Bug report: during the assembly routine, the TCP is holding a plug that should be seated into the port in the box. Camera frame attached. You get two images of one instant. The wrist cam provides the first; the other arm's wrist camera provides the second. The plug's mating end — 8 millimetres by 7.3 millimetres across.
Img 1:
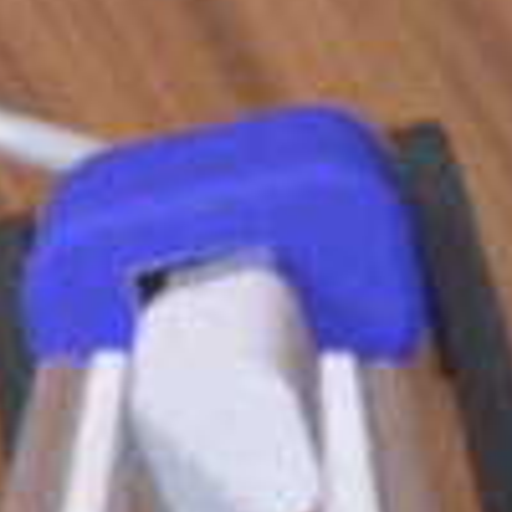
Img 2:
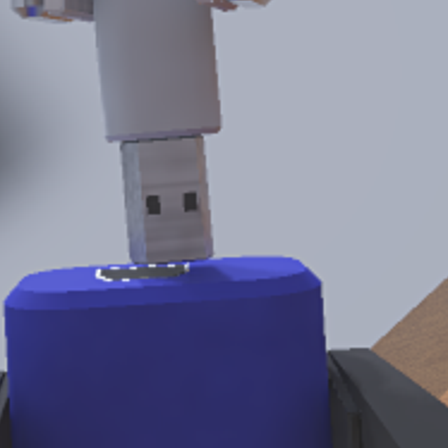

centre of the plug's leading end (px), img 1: (235, 303)
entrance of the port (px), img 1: (196, 307)
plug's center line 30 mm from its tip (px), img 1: (221, 447)
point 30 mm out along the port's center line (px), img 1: (188, 464)
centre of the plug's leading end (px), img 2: (172, 260)
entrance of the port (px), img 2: (142, 272)
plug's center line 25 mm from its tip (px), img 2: (151, 7)
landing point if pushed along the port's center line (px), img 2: (173, 270)
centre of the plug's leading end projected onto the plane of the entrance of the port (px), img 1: (235, 298)
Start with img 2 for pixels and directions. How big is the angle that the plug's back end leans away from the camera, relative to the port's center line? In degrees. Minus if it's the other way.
2
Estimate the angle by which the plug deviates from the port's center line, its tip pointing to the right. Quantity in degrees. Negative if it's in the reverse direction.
1
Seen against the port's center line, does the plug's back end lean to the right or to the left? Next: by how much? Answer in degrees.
left, 1 degree
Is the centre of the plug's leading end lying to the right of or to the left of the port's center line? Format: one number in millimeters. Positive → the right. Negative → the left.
3.0
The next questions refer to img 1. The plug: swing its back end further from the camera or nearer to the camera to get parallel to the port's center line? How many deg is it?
further, 2 degrees
